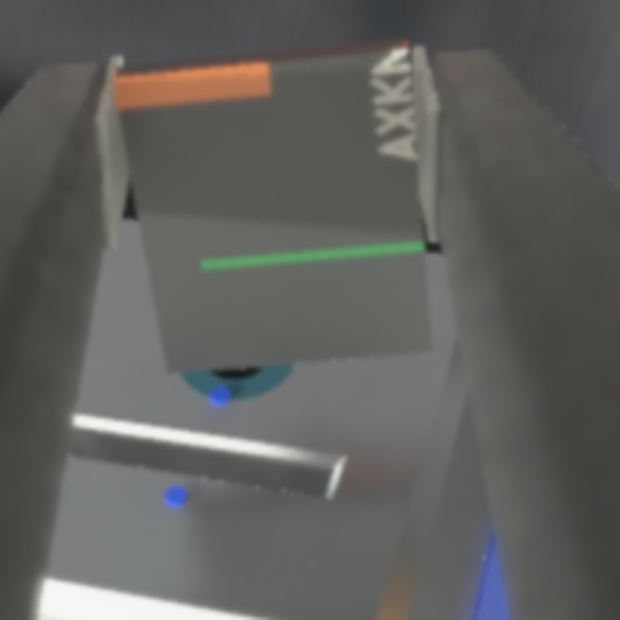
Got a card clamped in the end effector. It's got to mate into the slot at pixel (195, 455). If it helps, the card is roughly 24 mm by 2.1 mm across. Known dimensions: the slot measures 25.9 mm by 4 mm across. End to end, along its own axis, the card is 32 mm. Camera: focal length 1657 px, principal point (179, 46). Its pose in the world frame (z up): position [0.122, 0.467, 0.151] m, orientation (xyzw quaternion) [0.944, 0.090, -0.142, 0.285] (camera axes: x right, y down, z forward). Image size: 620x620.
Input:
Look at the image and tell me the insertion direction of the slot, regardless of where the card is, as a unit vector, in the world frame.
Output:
[0.22, -0.98, 0.00]

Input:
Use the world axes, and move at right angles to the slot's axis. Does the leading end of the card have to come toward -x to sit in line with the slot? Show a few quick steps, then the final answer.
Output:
Move to the right ≈ -10.6 mm, along [0.91, 0.20, -0.37]
Move away from the viewer ≈ -1.7 mm, along [-0.37, -0.08, -0.93]
x: -10.6 × 0.91 + -1.7 × -0.37 = -9.0 mm
Answer: yes

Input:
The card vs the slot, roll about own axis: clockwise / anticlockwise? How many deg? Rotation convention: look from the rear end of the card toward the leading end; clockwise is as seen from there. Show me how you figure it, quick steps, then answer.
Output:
Across its leading end, its midline runs from (168, 367) to (431, 345)
Matched to the slot, that would run from (175, 341) to (429, 372)
So it's rolled about 17° anticlockwise
Answer: anticlockwise, 17°

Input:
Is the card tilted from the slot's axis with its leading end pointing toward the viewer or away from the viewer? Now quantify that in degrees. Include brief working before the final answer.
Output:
If it were straight, the card would be seen about 49° from end-on
It's seen about 48° from end-on
Its rear end leans 49 - 48 = 1° toward the viewer, so its leading end points away from the viewer
Answer: away, 1°

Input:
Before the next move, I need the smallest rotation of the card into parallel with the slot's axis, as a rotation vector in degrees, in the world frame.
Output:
[-1, 0, -1]

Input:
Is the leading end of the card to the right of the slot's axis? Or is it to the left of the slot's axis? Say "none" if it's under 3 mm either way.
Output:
right

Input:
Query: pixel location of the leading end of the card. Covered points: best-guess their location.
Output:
(298, 356)

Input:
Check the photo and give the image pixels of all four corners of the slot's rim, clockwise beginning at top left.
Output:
(74, 420), (336, 460), (325, 492), (59, 449)

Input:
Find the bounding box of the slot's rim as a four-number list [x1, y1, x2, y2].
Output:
[59, 420, 336, 492]

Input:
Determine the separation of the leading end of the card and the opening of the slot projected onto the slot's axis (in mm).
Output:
8.7 mm

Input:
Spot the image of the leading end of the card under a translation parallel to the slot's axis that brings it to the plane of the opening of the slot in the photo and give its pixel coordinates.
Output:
(306, 427)

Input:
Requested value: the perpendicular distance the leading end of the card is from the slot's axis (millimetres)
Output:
10.7 mm
